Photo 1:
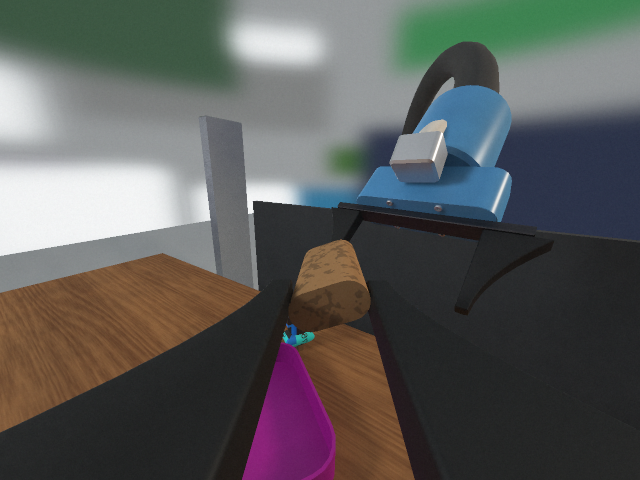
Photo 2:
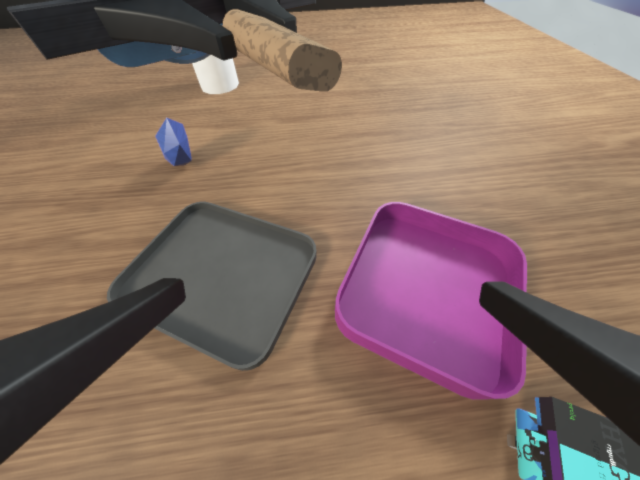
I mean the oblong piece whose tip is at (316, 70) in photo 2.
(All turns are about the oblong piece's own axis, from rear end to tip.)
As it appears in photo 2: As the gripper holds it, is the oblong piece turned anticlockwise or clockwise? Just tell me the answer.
Clockwise

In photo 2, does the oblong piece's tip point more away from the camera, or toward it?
Toward

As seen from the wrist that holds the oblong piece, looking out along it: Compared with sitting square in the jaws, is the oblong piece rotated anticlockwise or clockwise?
Anticlockwise

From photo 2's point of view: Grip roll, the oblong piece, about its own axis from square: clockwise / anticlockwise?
Clockwise

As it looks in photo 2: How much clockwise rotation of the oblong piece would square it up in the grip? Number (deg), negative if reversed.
-19
